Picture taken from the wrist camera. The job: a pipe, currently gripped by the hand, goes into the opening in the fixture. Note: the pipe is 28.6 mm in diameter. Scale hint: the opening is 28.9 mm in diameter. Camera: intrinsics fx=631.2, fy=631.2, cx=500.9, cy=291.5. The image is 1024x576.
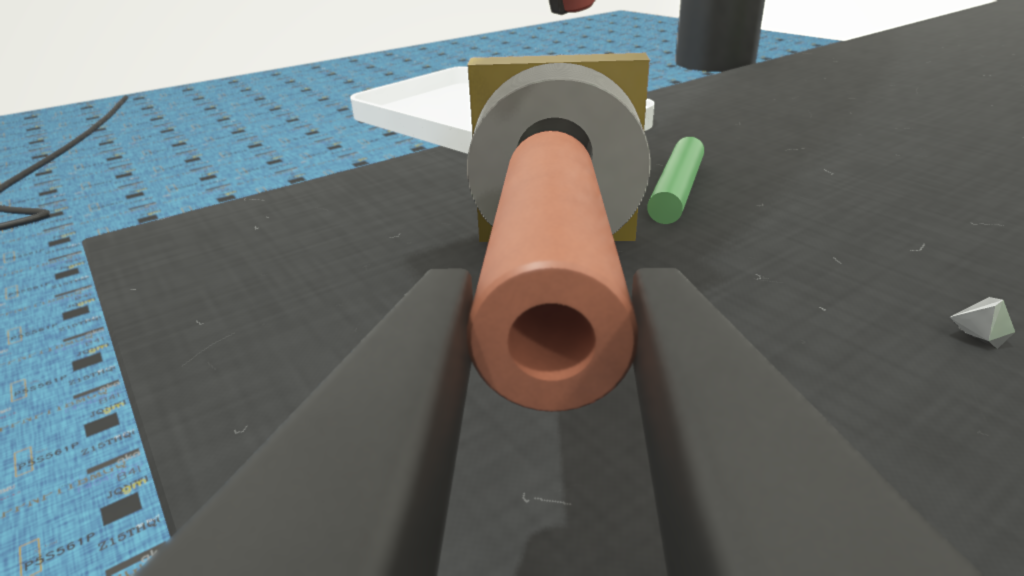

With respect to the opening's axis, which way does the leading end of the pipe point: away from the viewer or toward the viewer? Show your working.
If it were straight, the pipe would be seen about 22° from end-on
It's seen about 14° from end-on
Its tail end leans 22 - 14 = 8° toward the viewer, so its leading end points away from the viewer
So: away
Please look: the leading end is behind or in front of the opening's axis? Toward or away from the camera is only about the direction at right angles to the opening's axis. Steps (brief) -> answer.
Leading end at (550, 174), opening at (554, 155)
Gap along the axis ≈ 28.3 mm
Pushed straight in, it lands at (550, 146)
Its miss has a component of 9.6 px toward the viewer
Scale that way ≈ 2.57 px/mm
Offset = 9.6 / 2.57 = 3.7 mm
So: in front
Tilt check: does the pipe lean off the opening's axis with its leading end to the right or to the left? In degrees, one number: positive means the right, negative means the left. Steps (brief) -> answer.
Leading end at (550, 174)
50 mm back along its center line: (550, 219)
If it were straight, that would be at (550, 243)
The difference has a component of 0.8 px to the right
At about 3.77 px/mm, that's 0.8 / 3.77 = 0.2 mm
Its tail end leans asin(0.2 / 50) = 0° that way
So: 0
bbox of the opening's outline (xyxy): [515, 117, 592, 191]
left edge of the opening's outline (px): (515, 156)
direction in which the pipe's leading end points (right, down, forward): [0.07, -0.41, 0.91]
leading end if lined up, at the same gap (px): (554, 184)
